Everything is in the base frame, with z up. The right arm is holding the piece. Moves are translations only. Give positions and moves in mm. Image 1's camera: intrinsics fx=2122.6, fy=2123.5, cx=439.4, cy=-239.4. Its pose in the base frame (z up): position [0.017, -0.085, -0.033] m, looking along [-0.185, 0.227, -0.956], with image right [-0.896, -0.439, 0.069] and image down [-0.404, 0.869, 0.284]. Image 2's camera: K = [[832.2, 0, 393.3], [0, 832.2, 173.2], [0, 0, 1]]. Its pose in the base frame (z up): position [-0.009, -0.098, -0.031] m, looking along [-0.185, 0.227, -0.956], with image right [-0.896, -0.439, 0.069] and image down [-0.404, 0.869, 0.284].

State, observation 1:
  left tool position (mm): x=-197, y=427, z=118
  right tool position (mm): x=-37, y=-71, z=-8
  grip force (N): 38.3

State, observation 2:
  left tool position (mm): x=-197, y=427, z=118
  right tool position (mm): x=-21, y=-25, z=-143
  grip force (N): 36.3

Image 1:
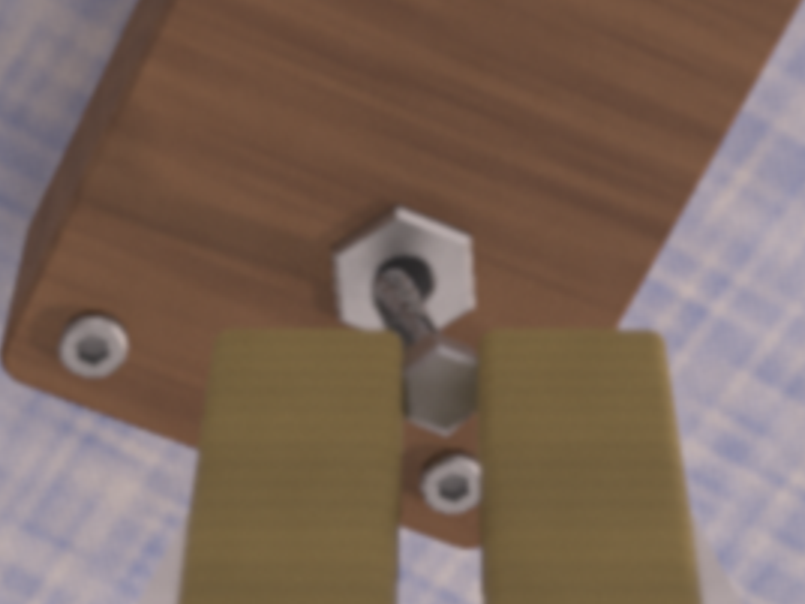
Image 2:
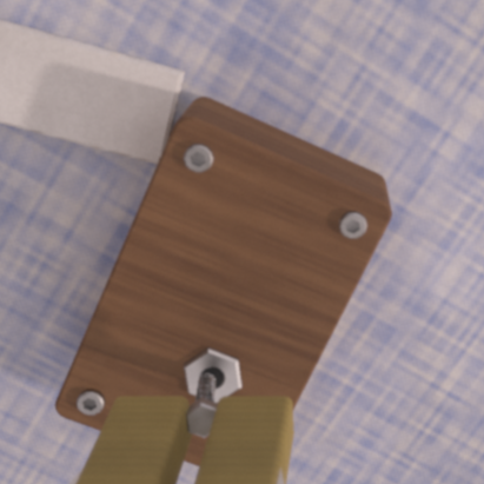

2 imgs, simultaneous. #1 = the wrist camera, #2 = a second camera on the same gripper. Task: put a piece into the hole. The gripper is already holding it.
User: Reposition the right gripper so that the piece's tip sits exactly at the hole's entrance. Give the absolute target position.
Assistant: x=-22, y=-26, z=-143
